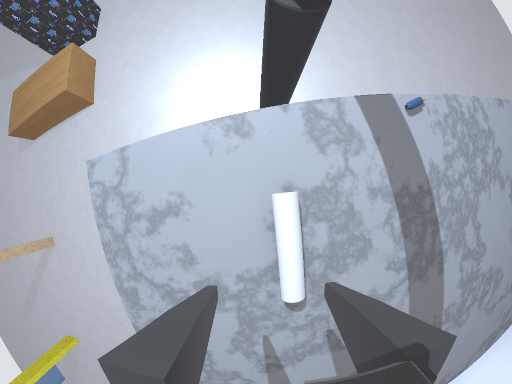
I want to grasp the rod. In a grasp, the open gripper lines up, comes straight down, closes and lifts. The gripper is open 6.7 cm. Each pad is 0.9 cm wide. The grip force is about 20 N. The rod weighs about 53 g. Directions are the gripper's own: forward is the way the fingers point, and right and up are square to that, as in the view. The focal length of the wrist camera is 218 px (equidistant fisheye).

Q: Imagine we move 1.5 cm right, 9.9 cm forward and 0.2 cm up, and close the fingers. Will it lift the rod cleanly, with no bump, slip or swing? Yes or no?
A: Yes
